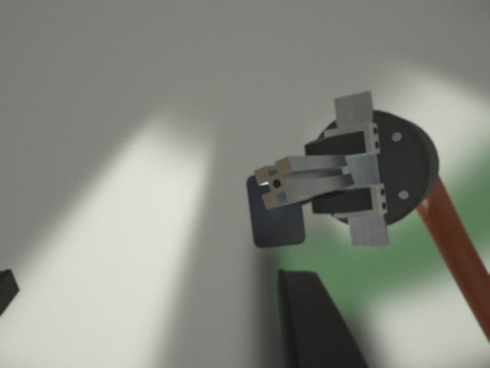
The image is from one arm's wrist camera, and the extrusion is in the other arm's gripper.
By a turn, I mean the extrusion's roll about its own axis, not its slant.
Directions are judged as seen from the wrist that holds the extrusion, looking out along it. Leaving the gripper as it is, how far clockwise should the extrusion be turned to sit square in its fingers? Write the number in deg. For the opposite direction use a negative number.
-13.5
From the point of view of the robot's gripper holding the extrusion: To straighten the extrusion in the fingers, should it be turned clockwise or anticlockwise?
anticlockwise
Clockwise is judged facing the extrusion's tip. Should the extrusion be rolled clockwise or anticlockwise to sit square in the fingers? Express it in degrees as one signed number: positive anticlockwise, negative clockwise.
-13.5
